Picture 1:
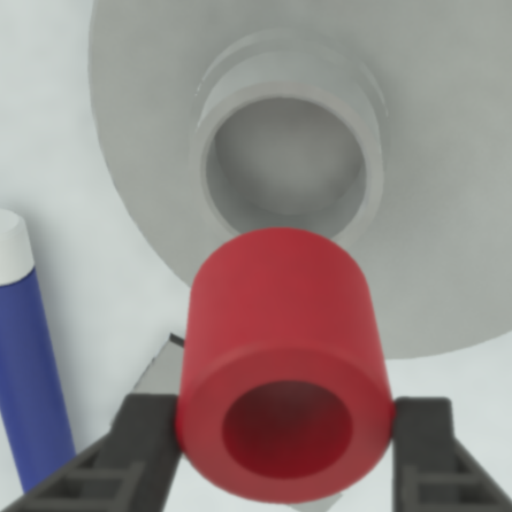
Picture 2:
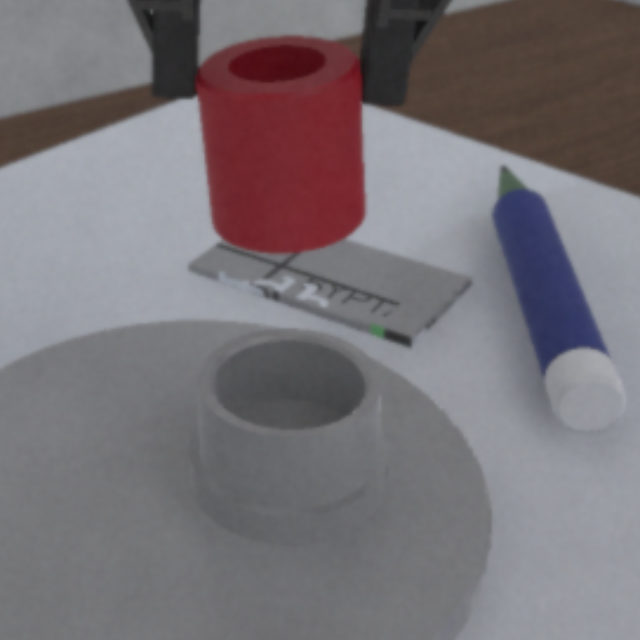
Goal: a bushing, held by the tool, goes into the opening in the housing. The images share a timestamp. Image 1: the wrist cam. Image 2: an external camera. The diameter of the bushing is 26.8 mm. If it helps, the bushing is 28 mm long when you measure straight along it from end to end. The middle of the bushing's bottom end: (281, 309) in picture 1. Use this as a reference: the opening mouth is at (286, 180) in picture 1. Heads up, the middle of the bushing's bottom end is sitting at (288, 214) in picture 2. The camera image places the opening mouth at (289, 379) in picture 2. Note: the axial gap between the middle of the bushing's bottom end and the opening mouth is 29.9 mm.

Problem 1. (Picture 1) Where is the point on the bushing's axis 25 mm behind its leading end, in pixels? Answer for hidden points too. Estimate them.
(287, 417)
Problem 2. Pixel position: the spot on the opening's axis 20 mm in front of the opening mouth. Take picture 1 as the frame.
(280, 235)
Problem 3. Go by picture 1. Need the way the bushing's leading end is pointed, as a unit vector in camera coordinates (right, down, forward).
[-0.11, -0.63, 0.77]
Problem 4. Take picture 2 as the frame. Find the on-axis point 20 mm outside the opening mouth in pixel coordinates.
(291, 284)
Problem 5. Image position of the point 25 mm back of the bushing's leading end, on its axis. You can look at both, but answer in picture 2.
(278, 79)
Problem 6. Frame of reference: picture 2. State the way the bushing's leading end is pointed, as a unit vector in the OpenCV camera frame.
[0.09, 0.87, 0.49]
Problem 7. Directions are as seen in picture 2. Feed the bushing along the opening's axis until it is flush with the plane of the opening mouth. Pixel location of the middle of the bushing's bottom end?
(286, 357)
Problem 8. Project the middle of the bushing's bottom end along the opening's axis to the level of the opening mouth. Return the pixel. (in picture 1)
(289, 217)
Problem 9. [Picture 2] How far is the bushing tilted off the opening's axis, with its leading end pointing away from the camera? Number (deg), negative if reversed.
0.6
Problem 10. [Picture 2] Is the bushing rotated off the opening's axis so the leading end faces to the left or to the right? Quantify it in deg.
Right, 4.5°
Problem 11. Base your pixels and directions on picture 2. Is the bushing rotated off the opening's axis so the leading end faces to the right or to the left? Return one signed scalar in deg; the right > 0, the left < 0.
4.5
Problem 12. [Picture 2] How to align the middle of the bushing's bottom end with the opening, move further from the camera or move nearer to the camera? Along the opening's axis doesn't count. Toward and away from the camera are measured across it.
Nearer
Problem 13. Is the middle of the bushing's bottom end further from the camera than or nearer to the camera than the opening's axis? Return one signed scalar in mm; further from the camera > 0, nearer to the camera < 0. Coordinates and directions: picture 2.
6.9
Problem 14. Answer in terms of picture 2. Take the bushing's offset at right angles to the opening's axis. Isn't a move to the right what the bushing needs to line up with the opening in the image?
Yes
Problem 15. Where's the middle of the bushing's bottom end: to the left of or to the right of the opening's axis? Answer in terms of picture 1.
Right
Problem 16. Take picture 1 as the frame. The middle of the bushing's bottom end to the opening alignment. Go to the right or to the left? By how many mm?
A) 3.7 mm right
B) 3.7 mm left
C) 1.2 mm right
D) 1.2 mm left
D
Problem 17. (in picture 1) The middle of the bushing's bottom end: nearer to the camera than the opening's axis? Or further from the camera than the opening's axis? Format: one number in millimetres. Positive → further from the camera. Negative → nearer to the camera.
6.8
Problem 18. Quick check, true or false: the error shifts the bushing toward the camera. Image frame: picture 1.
False
